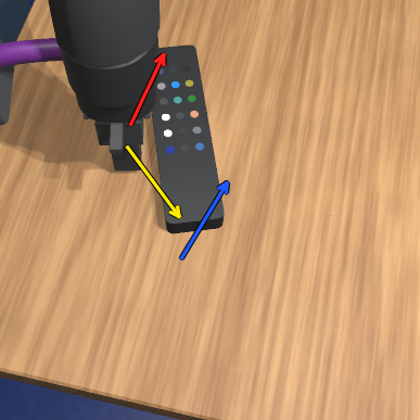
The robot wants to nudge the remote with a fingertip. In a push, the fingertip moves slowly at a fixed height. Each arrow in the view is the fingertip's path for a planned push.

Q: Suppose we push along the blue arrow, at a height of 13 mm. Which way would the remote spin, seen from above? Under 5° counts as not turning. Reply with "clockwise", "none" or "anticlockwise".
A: anticlockwise
